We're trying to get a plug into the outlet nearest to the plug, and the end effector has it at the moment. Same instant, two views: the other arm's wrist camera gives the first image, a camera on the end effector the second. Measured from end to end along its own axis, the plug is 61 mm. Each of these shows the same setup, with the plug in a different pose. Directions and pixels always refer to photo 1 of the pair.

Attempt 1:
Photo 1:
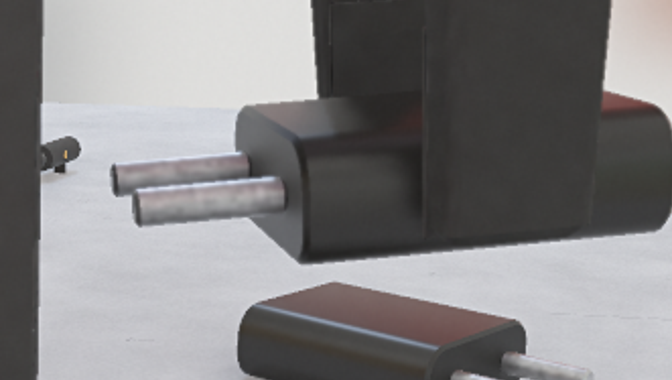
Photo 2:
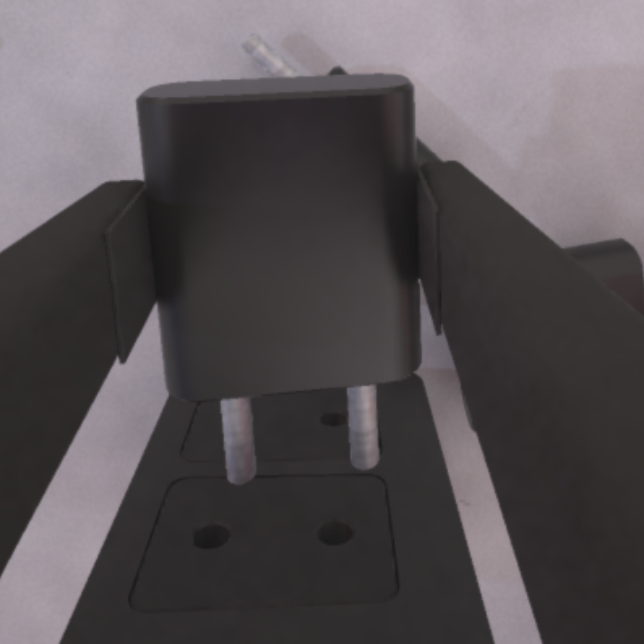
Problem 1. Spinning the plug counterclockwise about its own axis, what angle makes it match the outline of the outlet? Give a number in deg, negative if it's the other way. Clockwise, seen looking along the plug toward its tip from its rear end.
0
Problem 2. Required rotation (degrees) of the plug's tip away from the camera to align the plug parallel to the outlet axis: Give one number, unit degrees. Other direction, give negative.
5
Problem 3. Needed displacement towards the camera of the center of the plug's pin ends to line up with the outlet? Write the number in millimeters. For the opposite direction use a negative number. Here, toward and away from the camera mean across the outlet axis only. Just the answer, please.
-4
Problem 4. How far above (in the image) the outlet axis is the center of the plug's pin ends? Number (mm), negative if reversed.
-1
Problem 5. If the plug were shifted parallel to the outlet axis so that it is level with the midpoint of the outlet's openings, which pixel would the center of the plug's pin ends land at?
(37, 191)
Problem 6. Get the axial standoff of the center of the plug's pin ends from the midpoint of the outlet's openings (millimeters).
10

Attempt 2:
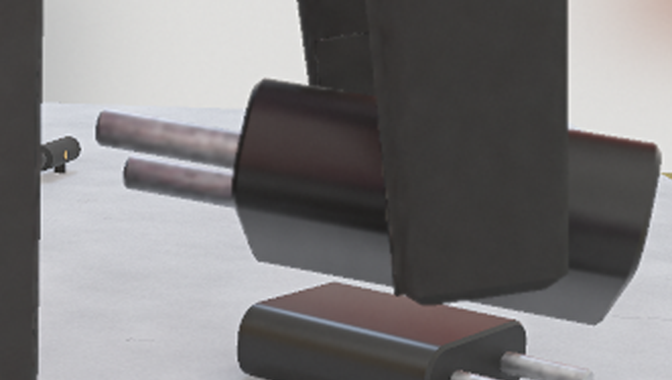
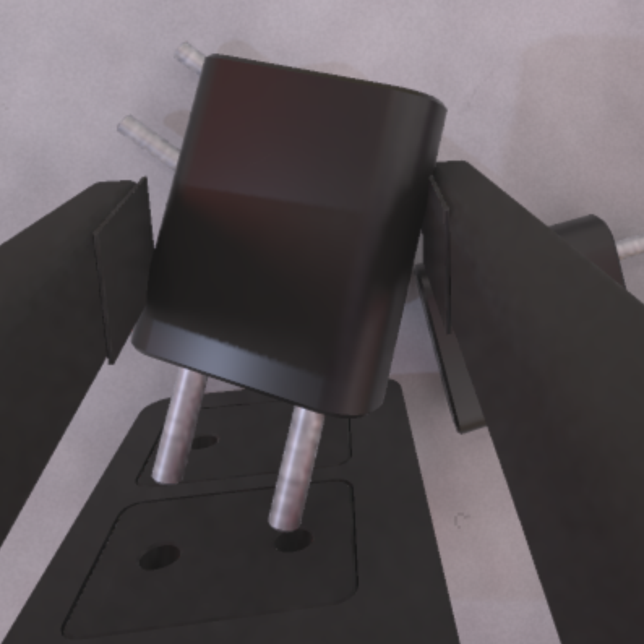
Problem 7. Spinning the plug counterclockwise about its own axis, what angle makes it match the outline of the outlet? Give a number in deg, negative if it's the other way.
24
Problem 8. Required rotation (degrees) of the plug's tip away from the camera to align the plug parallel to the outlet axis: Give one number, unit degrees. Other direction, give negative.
-15
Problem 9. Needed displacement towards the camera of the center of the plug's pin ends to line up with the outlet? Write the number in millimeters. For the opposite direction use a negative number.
-1
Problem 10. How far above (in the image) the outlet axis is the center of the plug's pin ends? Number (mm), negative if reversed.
4
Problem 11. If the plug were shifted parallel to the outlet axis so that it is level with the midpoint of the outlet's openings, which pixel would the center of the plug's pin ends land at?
(38, 148)
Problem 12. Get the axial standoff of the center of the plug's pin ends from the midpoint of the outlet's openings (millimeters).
9

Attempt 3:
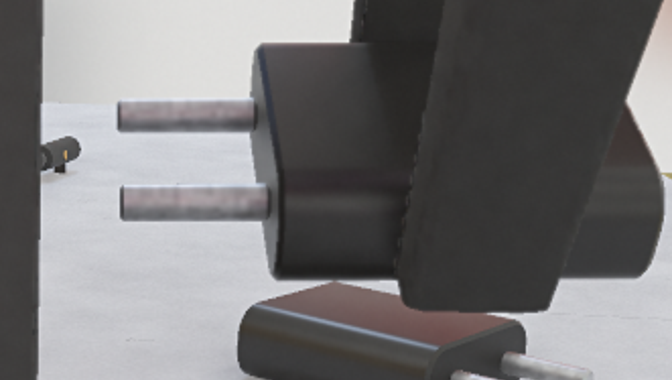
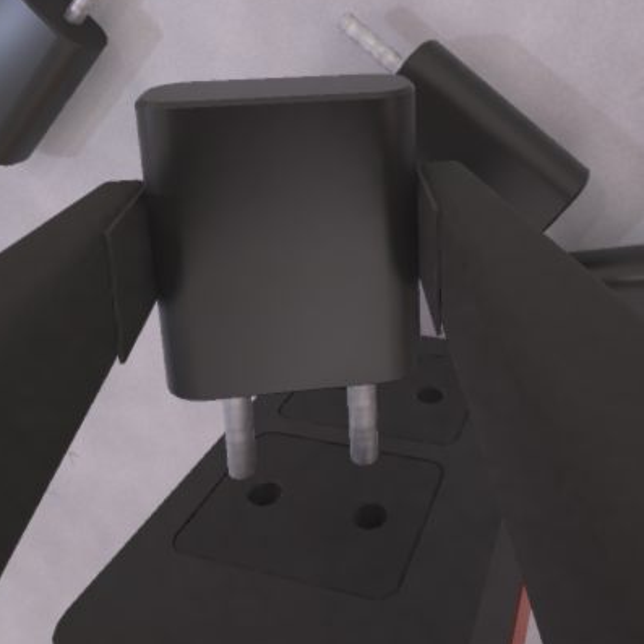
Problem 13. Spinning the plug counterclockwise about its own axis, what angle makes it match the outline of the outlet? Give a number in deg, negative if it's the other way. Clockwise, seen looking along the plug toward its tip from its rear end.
-24
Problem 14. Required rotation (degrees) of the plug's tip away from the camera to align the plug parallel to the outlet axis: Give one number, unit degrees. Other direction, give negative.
-1
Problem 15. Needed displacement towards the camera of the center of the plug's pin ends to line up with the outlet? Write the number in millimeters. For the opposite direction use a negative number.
-1
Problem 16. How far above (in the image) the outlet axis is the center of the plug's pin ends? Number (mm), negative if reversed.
3
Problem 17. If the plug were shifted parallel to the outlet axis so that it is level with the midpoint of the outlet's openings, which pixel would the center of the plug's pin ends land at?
(38, 156)
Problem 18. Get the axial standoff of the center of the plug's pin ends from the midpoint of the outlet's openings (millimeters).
10
